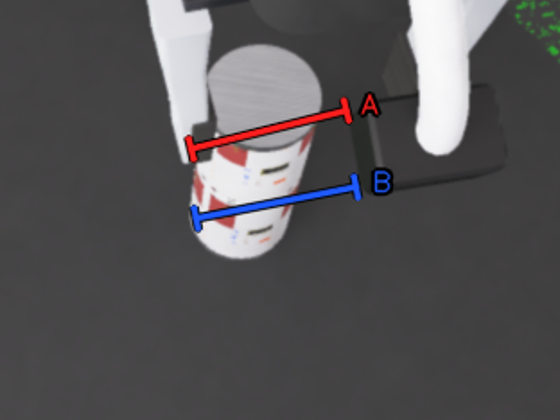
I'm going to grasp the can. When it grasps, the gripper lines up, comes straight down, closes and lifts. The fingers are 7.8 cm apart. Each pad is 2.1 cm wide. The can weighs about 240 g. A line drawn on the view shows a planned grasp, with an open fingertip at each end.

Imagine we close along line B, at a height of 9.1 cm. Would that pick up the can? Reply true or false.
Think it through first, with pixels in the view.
Open fingertips: (196, 218) and (356, 186)
Way in: clear.
The fingers overlap it by 4.3 cm from their tips.
They meet a corner or a slope.
That's too steep for friction to hold.
Answer: false
